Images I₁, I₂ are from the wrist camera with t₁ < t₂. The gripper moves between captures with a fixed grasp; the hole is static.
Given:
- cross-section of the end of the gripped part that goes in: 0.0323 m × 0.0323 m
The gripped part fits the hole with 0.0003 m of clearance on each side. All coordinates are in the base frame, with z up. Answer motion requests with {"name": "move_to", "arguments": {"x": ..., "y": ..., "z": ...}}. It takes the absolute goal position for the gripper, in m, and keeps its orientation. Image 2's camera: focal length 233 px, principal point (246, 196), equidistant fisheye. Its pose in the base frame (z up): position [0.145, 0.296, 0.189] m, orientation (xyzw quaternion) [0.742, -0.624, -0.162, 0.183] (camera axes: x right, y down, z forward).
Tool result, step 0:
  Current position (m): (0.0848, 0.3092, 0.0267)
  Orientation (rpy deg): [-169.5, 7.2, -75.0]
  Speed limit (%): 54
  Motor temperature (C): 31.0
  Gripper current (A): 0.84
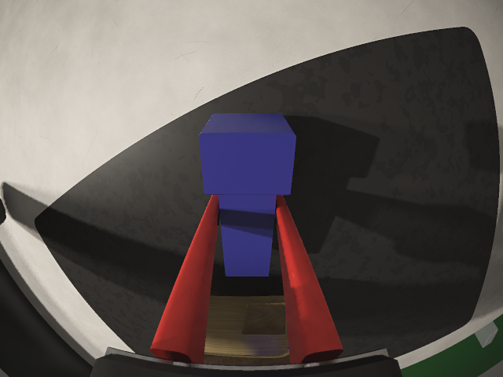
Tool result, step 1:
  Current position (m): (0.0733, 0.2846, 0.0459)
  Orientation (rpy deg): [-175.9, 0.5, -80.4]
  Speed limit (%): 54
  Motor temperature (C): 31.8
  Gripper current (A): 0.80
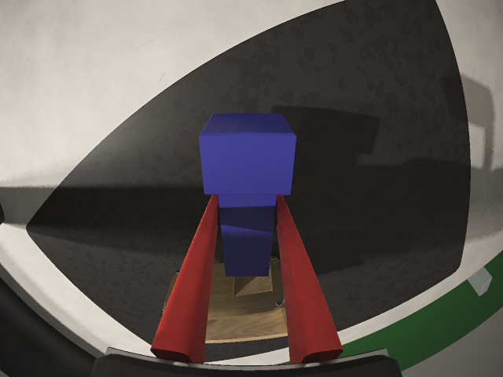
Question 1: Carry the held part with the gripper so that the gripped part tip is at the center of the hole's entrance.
{"name": "move_to", "arguments": {"x": 0.0563, "y": 0.2773, "z": 0.0484}}
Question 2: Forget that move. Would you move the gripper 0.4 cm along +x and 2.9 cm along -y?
{"name": "move_to", "arguments": {"x": 0.0773, "y": 0.2556, "z": 0.0459}}
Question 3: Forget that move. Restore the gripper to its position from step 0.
{"name": "move_to", "arguments": {"x": 0.0848, "y": 0.3092, "z": 0.0267}}
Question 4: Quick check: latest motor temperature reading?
31.8 C
